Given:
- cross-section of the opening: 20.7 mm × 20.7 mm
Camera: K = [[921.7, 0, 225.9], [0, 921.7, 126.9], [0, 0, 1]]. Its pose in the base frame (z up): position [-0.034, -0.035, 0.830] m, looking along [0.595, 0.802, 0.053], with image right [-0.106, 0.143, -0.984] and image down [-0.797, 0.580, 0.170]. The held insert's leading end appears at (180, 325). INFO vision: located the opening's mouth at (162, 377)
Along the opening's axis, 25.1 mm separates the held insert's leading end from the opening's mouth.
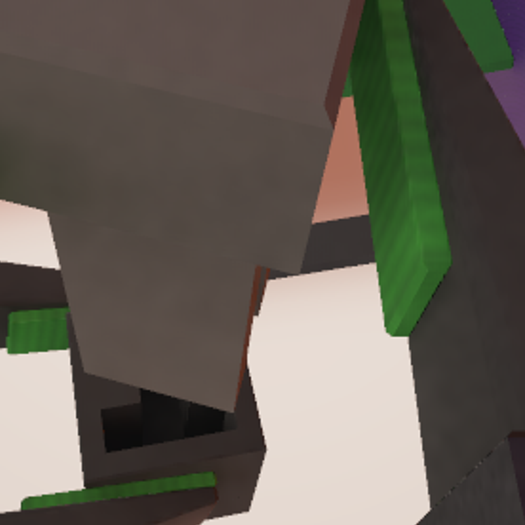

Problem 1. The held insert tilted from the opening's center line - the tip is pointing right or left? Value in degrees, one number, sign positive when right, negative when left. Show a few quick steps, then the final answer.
Tip at (180, 325)
50 mm back along its center line: (180, 112)
If it were straight, that would be at (189, 97)
The difference has a component of 8.8 px left
At about 10.66 px/mm, that's 8.8 / 10.66 = 0.8 mm
Its tail end leans asin(0.8 / 50) = 1° that way, so its tip points right
=> 1

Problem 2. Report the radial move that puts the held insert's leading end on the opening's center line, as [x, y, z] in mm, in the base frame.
[2.8, -0.4, 2.2]

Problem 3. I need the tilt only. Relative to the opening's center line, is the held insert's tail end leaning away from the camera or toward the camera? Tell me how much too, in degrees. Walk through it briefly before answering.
If it were straight, the held insert would be seen about 25° from end-on
It's seen about 23° from end-on
Its tail end leans 25 - 23 = 2° toward the camera, so its tip points away from the camera
=> Toward, 2 deg

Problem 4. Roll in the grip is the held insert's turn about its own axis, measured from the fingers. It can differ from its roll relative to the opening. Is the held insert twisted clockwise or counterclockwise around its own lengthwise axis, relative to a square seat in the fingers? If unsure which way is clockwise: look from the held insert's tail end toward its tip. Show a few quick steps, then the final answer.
Across its tip, its midline runs from (118, 309) to (243, 342)
Square in the fingers, that would run from (114, 326) to (244, 324)
So it's rolled about 16° clockwise
=> Clockwise

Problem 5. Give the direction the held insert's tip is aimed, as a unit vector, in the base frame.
[0.03, 0.98, 0.18]

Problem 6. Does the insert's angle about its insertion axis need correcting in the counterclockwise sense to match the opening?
Yes.

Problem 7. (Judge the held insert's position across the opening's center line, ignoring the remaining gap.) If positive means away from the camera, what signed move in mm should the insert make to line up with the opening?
+2.6 mm

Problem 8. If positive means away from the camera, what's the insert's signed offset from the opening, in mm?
-2.6 mm

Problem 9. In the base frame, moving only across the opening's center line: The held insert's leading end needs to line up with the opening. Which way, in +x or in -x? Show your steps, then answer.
Move right ≈ -2.5 mm, along [-0.09, 0.20, -0.98]
Move away from the camera ≈ 2.6 mm, along [1.00, 0.02, -0.09]
x: -2.5 × -0.09 + 2.6 × 1.0 = 2.8 mm
=> +x

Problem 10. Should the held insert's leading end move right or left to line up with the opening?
Left

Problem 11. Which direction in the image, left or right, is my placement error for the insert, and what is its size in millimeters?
Right, 2.5 mm
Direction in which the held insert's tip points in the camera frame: [-0.04, 0.57, 0.82]
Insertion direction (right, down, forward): [-0.06, 0.60, 0.80]
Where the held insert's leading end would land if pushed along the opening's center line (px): (177, 393)
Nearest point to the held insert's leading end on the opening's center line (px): (162, 308)
